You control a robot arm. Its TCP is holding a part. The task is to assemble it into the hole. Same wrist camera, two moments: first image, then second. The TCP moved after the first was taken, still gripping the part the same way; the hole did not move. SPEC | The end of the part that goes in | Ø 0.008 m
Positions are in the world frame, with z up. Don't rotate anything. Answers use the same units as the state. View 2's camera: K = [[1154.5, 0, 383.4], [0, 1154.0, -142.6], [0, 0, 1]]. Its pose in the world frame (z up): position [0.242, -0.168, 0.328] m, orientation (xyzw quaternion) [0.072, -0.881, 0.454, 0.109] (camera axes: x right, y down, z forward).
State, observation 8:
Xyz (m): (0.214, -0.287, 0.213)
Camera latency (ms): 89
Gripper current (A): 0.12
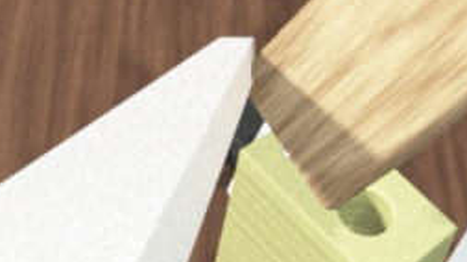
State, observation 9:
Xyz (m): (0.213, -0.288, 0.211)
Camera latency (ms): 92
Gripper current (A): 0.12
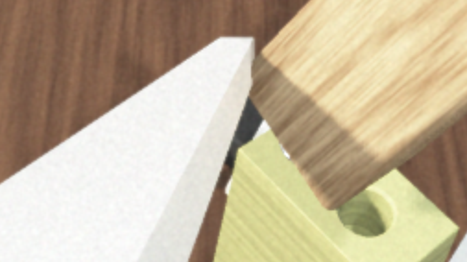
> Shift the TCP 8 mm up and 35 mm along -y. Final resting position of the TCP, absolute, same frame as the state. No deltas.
(0.213, -0.323, 0.219)
